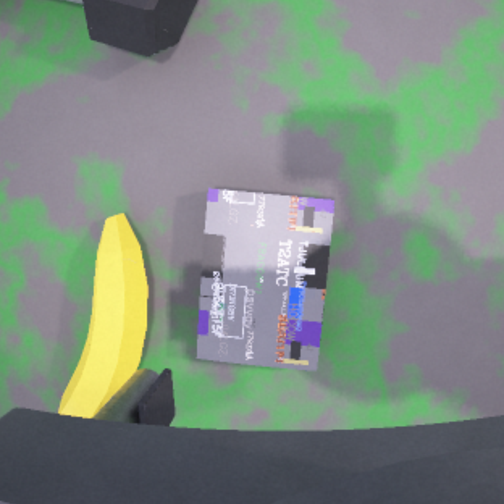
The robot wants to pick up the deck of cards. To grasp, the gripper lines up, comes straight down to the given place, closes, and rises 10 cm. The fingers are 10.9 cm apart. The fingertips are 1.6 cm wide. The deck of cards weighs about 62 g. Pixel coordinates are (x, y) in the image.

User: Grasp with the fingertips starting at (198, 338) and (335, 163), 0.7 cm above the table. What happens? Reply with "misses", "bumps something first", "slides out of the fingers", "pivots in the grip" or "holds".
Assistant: bumps something first
